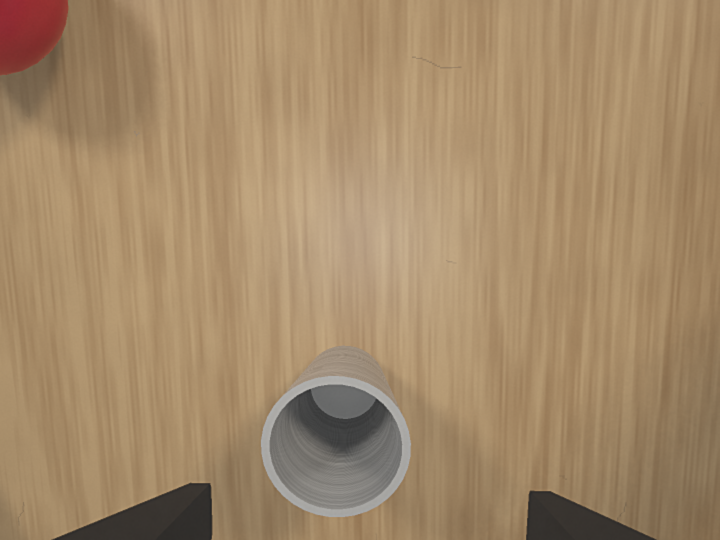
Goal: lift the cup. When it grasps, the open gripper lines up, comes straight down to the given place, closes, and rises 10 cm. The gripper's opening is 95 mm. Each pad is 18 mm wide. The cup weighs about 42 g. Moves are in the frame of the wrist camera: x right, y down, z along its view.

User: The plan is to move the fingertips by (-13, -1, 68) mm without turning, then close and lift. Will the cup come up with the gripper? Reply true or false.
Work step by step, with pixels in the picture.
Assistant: Open fingertips: (223, 438) and (448, 443)
Their height above the table: 70 mm
Way in: clear.
The fingers overlap it by 5 mm from their tips.
Width at the pads: 61 mm
Once gripped, the pads press on it head-on.
Weight: about 42 g
Center of mass: (341, 410), 1 mm horizontally from the middle of where it's gripped
The pads can hold that.
Answer: true

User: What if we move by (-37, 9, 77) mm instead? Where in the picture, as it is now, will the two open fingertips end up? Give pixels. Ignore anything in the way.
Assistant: (174, 455) and (391, 460)
